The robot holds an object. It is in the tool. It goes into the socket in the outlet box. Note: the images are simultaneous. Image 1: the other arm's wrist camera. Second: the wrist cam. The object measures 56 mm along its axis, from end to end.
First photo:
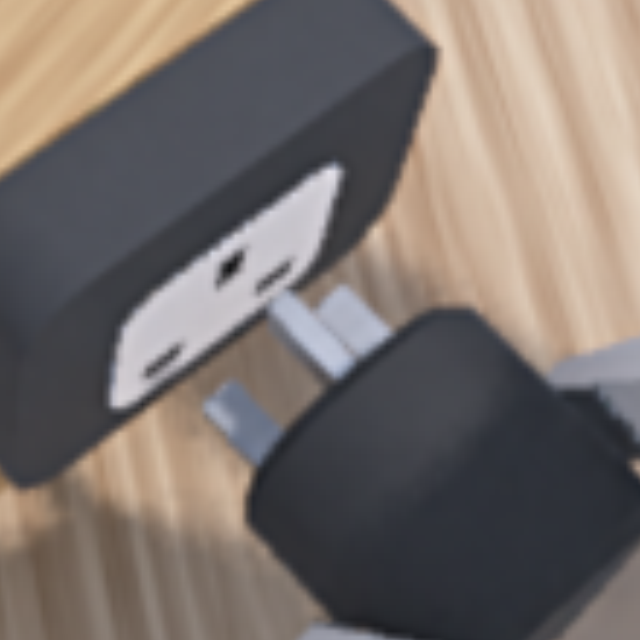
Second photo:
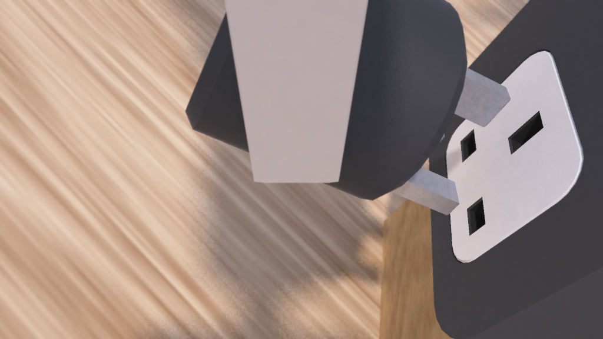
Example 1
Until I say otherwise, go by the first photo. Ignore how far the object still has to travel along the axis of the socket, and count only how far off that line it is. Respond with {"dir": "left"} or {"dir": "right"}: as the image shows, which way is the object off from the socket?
{"dir": "right"}
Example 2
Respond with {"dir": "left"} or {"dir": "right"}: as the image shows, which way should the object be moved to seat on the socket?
{"dir": "left"}
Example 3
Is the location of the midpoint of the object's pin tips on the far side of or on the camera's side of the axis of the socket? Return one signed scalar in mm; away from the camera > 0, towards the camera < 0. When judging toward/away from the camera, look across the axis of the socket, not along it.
-1.8
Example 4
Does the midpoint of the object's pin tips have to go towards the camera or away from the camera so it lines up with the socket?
Away
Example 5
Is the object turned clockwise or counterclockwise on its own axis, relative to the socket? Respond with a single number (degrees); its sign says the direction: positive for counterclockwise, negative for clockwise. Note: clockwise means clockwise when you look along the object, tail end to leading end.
6.8
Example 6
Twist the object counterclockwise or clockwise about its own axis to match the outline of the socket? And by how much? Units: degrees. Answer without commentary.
6.8° clockwise
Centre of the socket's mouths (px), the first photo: (225, 290)
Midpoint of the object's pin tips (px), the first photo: (274, 325)
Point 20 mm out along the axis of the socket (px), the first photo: (317, 391)
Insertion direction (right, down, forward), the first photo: [-0.63, -0.66, 0.41]
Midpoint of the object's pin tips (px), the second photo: (473, 134)
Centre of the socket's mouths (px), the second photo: (500, 154)
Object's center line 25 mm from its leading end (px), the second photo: (369, 86)
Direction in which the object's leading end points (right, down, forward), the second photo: [0.90, 0.37, 0.23]
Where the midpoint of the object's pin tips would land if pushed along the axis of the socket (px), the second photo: (508, 151)
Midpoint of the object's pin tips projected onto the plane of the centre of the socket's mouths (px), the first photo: (232, 279)
